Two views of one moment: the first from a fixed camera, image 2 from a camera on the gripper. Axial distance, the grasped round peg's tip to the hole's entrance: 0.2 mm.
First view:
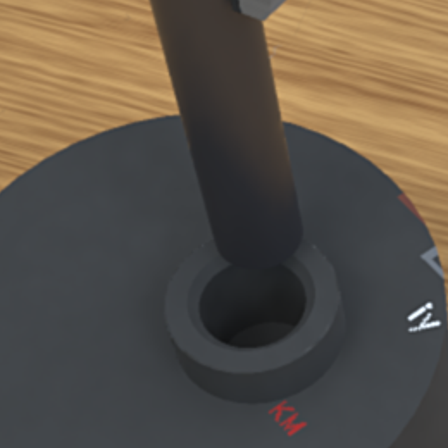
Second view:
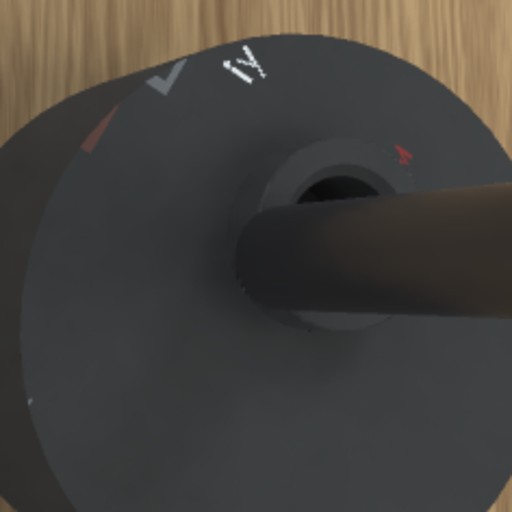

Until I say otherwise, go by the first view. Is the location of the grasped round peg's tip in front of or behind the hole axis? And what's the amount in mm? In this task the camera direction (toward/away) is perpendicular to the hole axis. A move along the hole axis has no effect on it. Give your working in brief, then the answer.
The first view: tip at [260, 239], hole at [251, 297]
The second view: tip at [279, 258], hole at [348, 234]
Let g be the gap along the axis, d the offset away from the first view's camera, and s the offset to the right in the first view
s ≈ 4.2 mm
In the first view it looks 10.0 mm out along the axis: 0.58 g + 0.82 d - 0.01 s = 10.0
In the second view it looks -10.8 mm out along the axis: 0.48 g - 0.74 d - 0.48 s = -10.8
Solving: g = 0.3 mm, d = 12.1 mm
Final answer: 12.1 mm behind

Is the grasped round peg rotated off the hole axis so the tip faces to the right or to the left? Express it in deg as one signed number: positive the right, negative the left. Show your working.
Tip at [260, 239]
50 mm back along its center line: [217, 56]
If it were straight, that would be at [215, 57]
The difference has a component of 2.2 px to the right
At about 6.27 px/mm, that's 2.2 / 6.27 = 0.4 mm
Its rear end leans asin(0.4 / 50) = 0° that way
Final answer: 0

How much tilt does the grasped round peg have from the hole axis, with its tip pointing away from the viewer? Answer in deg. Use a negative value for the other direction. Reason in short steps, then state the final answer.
If it were straight, the grasped round peg would be seen about 37° from end-on
It's seen about 37° from end-on
Its rear end leans 37 - 37 = 0°
Final answer: 0

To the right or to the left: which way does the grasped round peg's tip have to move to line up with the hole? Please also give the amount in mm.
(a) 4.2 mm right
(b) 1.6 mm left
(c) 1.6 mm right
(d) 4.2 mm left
d
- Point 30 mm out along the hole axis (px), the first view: [224, 197]
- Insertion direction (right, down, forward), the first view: [-0.01, 0.53, 0.85]
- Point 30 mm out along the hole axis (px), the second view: [448, 229]
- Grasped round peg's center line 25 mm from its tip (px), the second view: [356, 255]
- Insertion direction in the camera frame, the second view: [-0.64, 0.01, 0.77]
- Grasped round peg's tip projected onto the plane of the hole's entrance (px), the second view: [278, 258]
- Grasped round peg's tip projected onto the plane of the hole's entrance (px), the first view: [260, 240]
